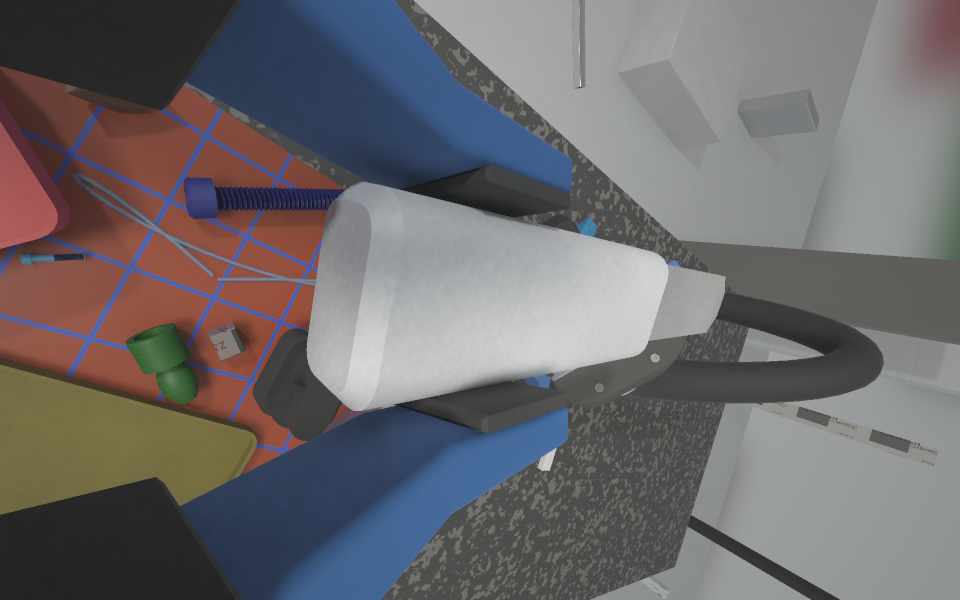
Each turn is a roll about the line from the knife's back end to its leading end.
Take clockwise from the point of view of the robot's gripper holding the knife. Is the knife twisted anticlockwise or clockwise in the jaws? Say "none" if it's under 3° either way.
clockwise

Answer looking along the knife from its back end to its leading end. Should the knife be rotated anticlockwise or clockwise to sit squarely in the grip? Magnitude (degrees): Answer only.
16° anticlockwise

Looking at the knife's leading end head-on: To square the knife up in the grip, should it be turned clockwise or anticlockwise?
clockwise
